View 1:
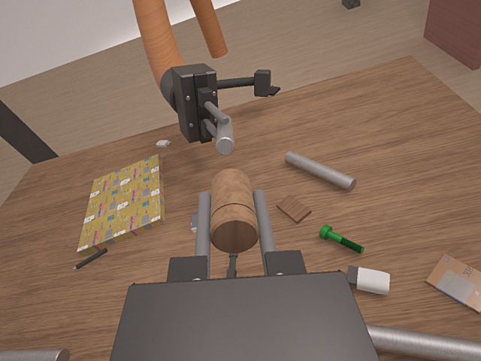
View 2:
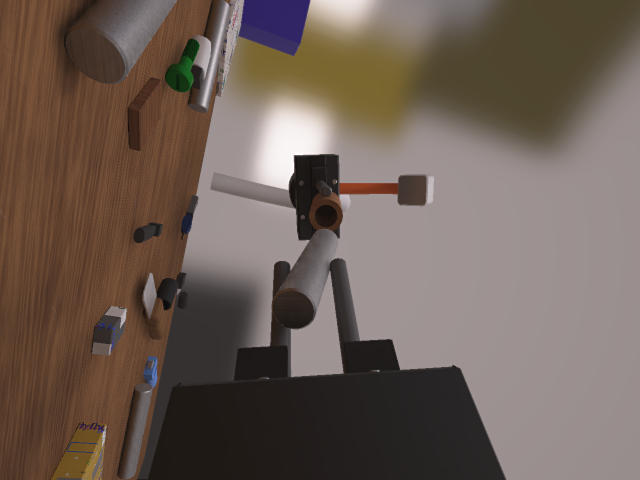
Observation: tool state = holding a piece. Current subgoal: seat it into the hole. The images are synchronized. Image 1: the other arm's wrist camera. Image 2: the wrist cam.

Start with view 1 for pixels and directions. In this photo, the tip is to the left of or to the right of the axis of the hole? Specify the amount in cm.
0.26 cm left
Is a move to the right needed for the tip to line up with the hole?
Yes
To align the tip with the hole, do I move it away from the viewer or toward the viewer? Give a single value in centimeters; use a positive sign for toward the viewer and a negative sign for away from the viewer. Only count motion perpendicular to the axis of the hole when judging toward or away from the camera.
0.01
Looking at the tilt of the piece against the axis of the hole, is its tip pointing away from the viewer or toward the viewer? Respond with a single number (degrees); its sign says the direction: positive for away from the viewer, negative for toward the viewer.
-6.3
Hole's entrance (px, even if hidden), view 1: (231, 185)
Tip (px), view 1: (225, 146)
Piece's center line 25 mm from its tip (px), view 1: (225, 138)
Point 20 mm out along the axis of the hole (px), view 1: (230, 171)
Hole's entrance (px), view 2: (326, 216)
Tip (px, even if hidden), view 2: (324, 241)
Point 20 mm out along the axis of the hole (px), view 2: (325, 221)
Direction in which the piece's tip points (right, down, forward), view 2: [0.13, -0.29, 0.95]
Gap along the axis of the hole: 6.39 cm
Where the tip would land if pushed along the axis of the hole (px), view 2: (325, 219)
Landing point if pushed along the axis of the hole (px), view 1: (227, 185)
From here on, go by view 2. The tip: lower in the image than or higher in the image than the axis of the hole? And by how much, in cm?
0.26 cm lower
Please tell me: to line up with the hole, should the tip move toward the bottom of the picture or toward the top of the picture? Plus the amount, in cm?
0.26 cm up
